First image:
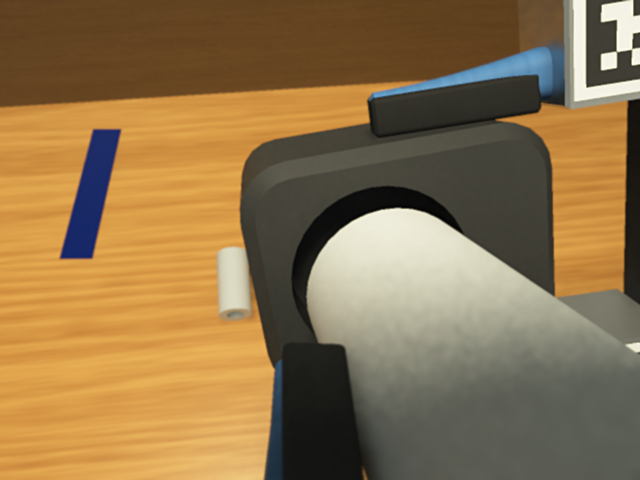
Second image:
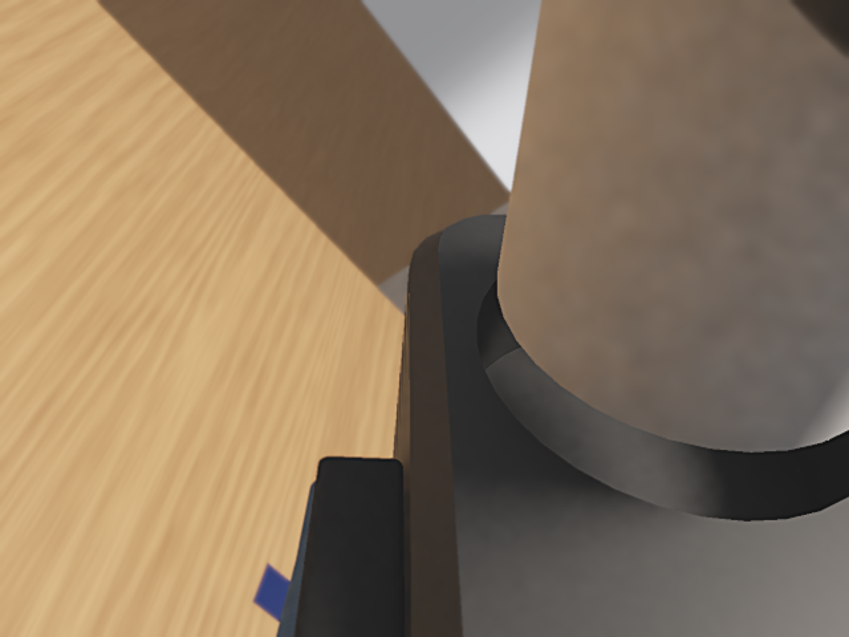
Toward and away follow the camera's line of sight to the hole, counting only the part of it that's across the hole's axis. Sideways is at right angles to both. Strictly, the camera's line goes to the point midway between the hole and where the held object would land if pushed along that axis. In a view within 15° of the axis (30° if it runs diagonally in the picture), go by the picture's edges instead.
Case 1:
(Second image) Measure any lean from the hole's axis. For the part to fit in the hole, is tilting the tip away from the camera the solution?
No
